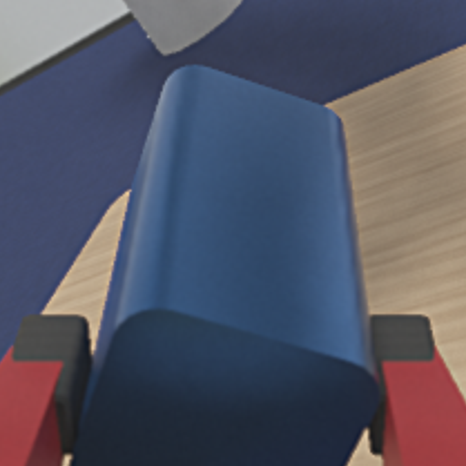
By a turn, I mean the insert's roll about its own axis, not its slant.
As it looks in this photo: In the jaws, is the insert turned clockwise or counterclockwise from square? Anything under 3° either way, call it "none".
clockwise
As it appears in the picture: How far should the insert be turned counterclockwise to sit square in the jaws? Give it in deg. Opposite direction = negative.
20
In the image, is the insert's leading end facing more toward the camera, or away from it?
away
